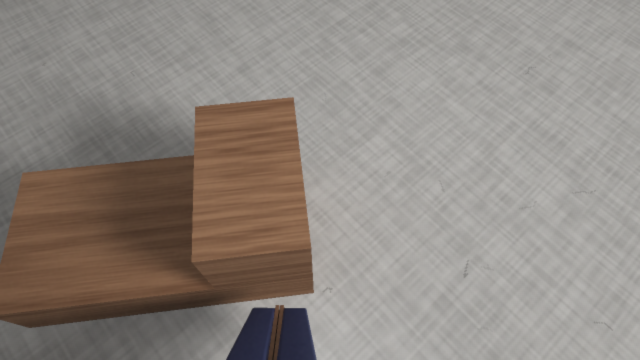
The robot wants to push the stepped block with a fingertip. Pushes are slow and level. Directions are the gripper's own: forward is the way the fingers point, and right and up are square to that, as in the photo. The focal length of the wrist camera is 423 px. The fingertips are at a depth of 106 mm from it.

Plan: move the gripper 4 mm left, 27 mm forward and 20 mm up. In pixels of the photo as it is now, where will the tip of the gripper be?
[273, 201]

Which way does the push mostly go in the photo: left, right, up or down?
up

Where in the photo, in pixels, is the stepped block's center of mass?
[190, 222]

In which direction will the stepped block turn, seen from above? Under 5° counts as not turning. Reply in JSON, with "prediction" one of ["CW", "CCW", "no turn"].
{"prediction": "CCW"}

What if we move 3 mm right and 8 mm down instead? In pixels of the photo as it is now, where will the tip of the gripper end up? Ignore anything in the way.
[294, 346]

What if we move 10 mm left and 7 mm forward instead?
[243, 303]
